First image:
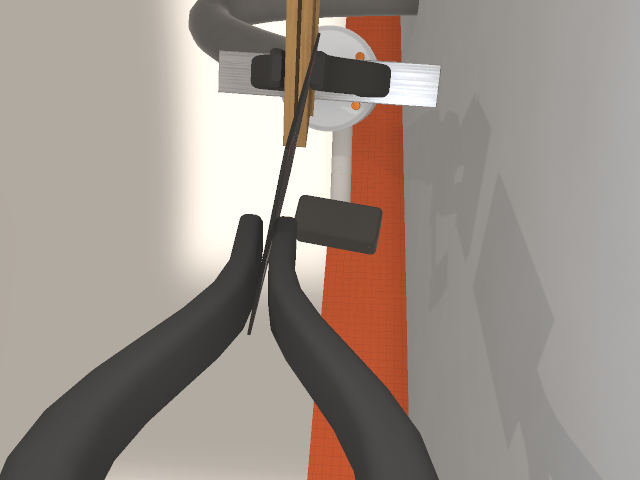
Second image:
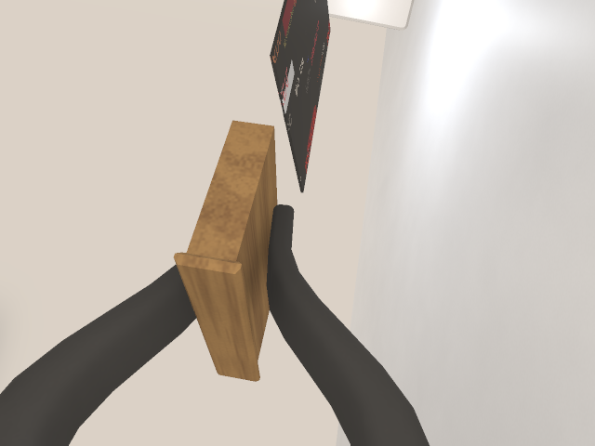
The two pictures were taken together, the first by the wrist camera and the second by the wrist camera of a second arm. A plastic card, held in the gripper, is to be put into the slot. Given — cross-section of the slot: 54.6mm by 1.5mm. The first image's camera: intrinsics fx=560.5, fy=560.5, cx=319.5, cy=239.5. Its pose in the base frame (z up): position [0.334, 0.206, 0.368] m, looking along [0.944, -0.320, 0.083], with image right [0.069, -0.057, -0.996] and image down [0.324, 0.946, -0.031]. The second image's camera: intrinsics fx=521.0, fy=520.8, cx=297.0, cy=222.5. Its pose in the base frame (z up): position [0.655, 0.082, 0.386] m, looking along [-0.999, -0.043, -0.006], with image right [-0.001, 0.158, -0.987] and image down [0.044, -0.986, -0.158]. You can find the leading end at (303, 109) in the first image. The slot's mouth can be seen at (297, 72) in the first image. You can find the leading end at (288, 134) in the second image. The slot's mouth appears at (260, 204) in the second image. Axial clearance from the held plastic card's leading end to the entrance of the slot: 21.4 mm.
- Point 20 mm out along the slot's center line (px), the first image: (293, 91)
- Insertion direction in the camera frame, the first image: [0.04, -0.58, 0.81]
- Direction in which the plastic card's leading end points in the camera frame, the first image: [0.08, -0.58, 0.81]
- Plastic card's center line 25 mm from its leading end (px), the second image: (300, 75)
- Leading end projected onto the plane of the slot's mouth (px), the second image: (273, 193)
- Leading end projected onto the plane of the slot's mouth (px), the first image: (306, 87)

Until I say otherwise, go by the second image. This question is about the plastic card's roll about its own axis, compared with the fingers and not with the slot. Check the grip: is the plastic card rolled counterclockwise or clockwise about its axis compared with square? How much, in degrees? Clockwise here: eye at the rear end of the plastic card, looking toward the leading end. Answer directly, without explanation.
9 degrees clockwise

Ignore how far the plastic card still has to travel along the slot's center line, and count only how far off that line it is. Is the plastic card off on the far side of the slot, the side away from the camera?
No

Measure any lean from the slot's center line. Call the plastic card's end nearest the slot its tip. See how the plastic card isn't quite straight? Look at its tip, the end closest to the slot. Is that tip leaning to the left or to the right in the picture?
Right

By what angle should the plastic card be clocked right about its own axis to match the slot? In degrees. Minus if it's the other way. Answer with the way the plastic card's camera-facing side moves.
9

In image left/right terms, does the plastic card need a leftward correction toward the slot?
Yes

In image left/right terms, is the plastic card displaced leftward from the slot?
No
